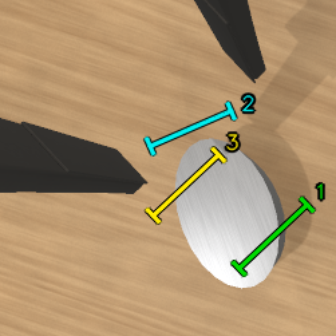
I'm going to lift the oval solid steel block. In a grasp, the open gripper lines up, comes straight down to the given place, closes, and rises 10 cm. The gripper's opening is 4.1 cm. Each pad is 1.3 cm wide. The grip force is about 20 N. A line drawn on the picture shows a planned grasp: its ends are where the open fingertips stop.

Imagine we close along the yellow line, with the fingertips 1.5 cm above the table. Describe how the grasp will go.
A finger hits the oval solid steel block on the way in.
